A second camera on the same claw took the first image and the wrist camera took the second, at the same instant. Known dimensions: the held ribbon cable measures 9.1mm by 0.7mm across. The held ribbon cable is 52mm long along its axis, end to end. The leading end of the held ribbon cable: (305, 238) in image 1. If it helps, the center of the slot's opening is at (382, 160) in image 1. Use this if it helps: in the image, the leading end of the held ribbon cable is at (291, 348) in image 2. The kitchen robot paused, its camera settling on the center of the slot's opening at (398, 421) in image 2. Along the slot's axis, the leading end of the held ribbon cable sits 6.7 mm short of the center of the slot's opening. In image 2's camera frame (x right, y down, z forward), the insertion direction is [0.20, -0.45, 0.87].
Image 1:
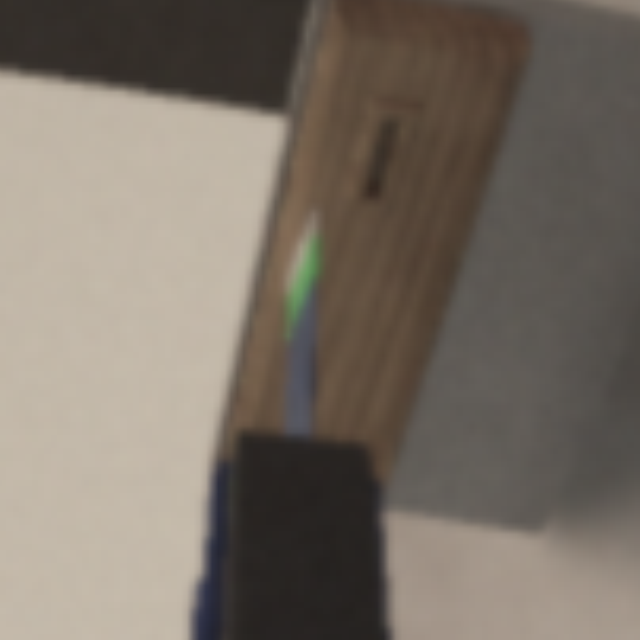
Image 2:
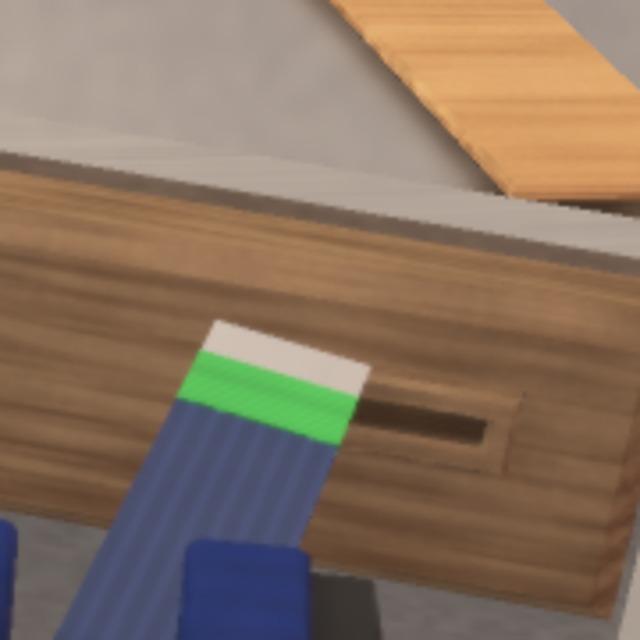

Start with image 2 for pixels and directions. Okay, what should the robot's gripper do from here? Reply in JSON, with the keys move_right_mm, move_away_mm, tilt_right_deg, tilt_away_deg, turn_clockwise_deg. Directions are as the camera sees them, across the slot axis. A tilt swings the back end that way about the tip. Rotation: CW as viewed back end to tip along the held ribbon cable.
{"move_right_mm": 6.6, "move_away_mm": 6.9, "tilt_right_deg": 6, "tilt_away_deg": 0, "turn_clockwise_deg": -5}

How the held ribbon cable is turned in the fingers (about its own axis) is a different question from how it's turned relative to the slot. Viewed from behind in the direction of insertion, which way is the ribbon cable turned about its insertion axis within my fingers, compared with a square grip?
Clockwise

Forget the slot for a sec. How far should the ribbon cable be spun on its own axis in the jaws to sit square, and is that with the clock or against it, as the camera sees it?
8 degrees against the clock

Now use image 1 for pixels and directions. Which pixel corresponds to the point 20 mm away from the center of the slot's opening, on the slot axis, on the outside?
(388, 276)

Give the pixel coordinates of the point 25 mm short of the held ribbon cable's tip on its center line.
(299, 423)

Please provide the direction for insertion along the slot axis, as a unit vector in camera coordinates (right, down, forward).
[0.05, -0.75, 0.66]

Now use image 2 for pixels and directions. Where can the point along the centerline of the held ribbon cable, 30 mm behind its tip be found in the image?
(174, 603)

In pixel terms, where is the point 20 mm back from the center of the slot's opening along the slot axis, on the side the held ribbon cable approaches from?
(378, 587)

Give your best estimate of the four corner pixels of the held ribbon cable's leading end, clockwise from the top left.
(215, 319), (371, 366), (367, 377), (213, 330)

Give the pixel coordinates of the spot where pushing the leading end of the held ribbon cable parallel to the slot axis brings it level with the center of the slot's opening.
(300, 299)

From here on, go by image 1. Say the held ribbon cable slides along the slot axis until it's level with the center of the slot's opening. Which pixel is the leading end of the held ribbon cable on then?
(305, 201)

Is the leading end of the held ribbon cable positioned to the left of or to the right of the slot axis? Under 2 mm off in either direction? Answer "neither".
left

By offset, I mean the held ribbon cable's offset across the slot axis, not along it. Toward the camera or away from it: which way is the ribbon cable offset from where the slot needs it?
Away

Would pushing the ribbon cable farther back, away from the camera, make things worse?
Yes
